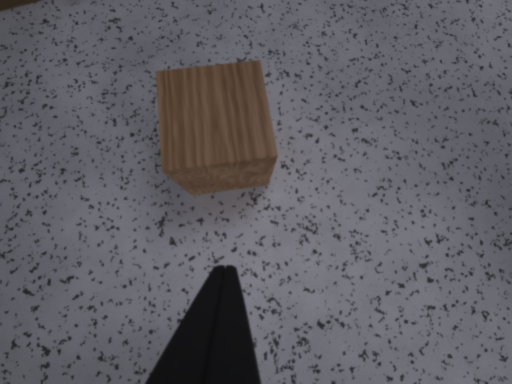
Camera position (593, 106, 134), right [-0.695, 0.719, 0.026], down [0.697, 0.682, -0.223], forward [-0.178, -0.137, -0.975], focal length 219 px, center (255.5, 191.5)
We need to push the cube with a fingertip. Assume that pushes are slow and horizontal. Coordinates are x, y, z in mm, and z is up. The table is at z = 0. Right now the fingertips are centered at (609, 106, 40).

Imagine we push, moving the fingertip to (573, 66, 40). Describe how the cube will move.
It slides along with almost no turn.
